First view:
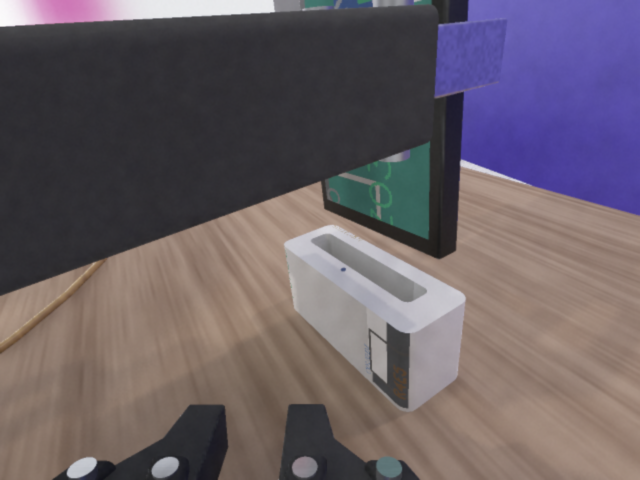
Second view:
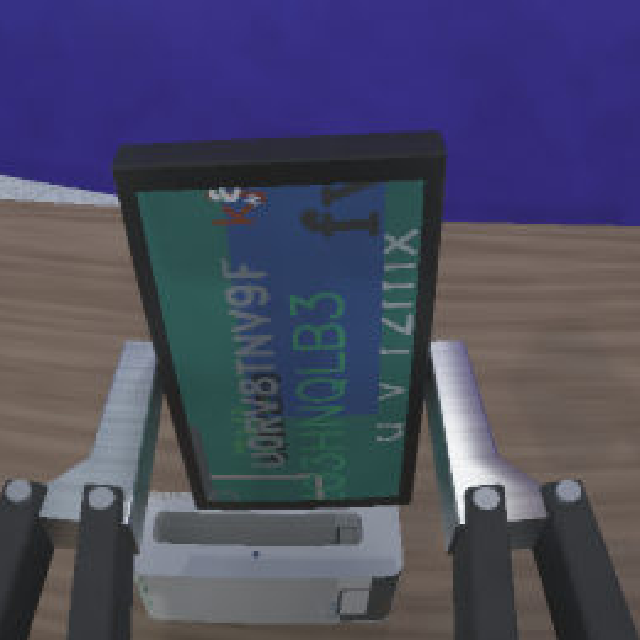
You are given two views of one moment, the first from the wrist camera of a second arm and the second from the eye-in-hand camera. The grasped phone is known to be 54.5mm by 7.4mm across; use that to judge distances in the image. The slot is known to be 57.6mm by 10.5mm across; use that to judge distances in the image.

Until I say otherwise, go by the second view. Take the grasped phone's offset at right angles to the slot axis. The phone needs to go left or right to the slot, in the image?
Left
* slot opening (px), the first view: (360, 262)
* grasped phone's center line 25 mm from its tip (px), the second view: (299, 442)
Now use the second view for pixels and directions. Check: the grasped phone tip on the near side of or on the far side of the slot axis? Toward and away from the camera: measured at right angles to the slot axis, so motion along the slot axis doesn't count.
near side
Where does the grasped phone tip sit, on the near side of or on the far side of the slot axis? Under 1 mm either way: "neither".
near side
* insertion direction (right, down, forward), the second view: [0.03, 0.84, 0.54]
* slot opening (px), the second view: (257, 529)
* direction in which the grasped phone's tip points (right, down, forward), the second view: [0.07, 0.84, 0.54]
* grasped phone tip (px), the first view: (379, 227)
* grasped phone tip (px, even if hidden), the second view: (303, 498)
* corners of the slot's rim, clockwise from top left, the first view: (307, 240), (328, 232), (430, 291), (406, 304)
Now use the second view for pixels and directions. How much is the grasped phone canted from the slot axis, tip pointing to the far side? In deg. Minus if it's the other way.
0
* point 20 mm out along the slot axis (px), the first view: (358, 213)
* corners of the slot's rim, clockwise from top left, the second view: (155, 510), (361, 512), (363, 544), (151, 542)
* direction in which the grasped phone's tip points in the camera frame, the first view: [0.12, 0.89, 0.44]
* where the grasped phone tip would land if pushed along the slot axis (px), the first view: (380, 277)
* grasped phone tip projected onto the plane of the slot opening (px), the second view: (303, 533)
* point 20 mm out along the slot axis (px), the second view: (253, 492)
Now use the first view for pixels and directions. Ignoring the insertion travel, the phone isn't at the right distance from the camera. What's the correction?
Move it farther from the camera.
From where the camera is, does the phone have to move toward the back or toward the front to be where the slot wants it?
back
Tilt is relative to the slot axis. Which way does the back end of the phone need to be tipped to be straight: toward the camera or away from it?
The back end needs to be tipped toward the camera.
